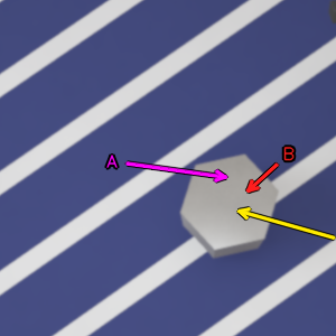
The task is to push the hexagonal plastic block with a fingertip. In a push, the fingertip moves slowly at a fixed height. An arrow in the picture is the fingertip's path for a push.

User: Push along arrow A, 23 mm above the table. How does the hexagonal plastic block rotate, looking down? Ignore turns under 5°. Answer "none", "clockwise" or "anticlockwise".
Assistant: clockwise
